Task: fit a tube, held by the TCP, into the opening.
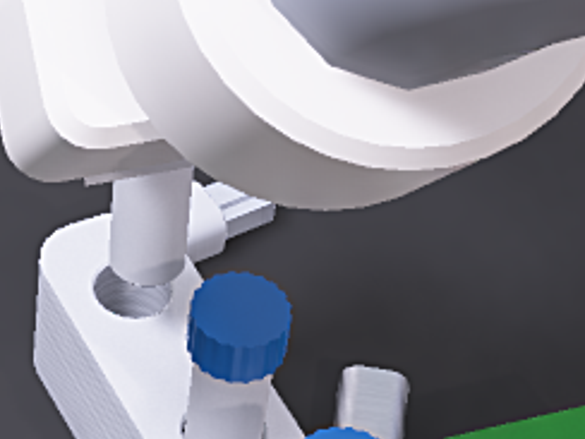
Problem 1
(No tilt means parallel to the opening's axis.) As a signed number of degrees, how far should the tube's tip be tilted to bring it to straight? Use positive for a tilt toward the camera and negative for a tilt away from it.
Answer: -4°

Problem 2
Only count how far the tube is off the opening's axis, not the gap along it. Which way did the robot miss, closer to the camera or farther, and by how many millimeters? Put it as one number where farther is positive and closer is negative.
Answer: -9 mm

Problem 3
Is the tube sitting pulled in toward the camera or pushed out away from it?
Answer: Pulled in toward the camera, 9 mm.

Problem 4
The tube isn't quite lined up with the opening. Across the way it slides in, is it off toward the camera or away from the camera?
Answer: toward

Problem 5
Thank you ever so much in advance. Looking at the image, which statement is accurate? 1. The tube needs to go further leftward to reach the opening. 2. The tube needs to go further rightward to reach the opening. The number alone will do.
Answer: 1

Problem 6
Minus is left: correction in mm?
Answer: -2 mm
